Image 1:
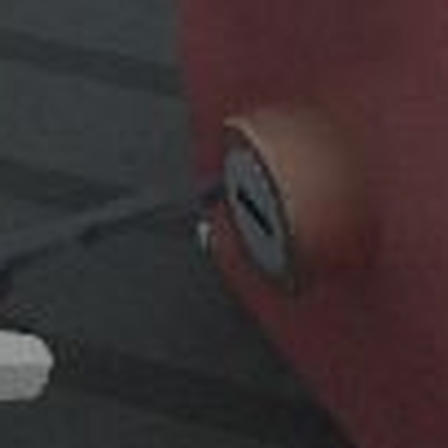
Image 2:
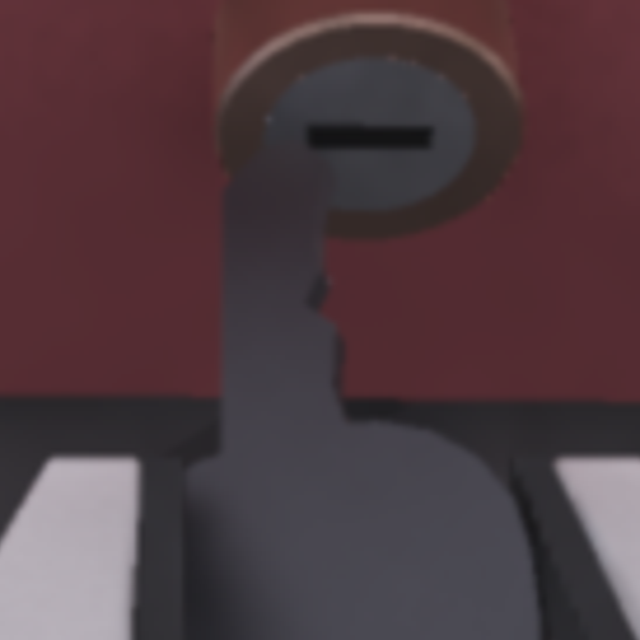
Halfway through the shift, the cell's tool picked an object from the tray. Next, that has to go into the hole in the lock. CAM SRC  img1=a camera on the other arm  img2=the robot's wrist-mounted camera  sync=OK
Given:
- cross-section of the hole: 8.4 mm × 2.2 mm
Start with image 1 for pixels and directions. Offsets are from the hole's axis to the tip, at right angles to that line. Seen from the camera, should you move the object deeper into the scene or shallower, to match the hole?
Shallower
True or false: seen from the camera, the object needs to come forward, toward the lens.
True
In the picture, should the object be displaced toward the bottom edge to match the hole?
Yes
